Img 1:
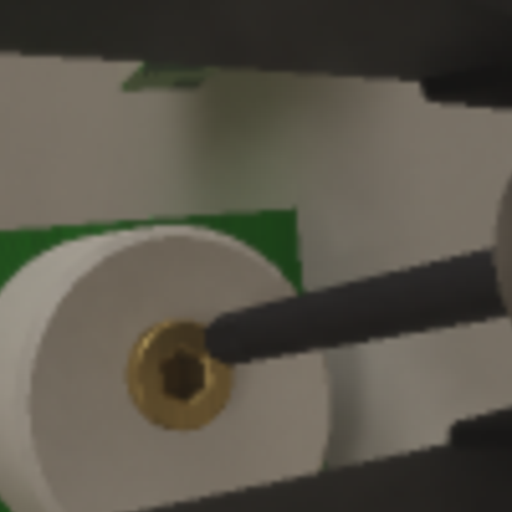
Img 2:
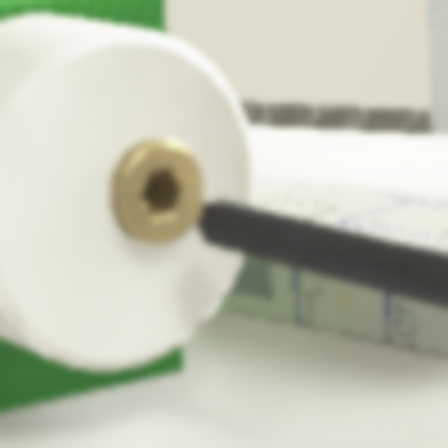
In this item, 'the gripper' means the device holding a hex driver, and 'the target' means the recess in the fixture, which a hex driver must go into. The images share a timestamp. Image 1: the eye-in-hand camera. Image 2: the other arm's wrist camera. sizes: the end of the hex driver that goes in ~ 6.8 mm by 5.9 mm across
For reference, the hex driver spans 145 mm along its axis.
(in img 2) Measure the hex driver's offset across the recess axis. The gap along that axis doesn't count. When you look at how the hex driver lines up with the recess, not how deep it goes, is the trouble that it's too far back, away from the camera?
Yes
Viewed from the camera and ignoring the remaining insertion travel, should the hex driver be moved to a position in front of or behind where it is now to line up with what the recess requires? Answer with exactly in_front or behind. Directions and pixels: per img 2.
in_front
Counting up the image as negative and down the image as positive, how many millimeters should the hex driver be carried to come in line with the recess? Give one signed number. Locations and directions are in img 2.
-2.0 mm
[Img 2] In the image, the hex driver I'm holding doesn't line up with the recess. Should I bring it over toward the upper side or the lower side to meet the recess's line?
upper
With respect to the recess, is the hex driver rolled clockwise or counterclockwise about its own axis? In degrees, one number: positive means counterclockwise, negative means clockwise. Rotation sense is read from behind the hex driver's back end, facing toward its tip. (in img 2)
-2
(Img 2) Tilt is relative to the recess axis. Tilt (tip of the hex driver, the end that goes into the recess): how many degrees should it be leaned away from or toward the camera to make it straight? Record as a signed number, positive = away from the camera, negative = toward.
6°
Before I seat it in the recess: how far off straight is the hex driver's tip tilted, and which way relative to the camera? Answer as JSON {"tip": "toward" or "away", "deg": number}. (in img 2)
{"tip": "toward", "deg": 6}
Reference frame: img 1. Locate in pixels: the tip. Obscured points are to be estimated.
(223, 340)
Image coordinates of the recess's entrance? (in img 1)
(186, 375)
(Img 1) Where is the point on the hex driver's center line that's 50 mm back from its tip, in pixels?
(450, 292)
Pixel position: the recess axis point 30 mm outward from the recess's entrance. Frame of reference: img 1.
(296, 383)
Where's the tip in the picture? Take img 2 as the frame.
(211, 221)
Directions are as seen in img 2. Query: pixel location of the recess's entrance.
(164, 193)
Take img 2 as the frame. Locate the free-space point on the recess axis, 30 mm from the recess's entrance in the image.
(298, 229)
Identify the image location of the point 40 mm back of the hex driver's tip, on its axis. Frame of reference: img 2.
(427, 276)
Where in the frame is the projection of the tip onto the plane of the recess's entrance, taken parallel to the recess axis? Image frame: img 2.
(190, 215)
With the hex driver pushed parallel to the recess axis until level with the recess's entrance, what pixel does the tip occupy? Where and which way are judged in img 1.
(207, 339)
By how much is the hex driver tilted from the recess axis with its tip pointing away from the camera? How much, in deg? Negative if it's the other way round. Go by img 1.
0
